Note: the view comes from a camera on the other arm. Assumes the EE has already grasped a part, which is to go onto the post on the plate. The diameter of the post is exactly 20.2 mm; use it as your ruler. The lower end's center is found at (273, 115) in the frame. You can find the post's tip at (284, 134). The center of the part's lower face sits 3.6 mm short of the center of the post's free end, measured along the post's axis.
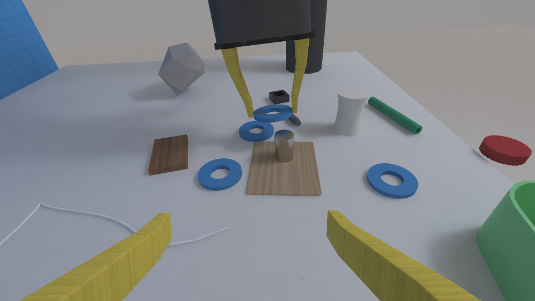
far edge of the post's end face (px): (283, 129)
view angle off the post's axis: 57.0°
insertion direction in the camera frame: [0.04, 0.80, 0.59]
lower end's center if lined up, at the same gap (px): (284, 131)
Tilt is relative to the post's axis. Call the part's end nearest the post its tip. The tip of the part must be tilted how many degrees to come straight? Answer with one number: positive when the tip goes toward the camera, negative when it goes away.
-7.6°
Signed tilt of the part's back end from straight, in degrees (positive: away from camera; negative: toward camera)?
+7.6°
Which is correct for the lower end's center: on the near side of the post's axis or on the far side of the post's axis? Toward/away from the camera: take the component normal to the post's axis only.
far side
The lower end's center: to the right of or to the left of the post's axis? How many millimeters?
left, 12 mm
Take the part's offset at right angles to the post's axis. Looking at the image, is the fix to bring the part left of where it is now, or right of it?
The fix is to bring it right.
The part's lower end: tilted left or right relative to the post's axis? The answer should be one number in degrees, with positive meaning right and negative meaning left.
5.0
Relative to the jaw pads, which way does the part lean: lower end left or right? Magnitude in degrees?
Hard to tell from this view: somewhere between 21.0° left and 35.0° right. A closer look or another angle would help.
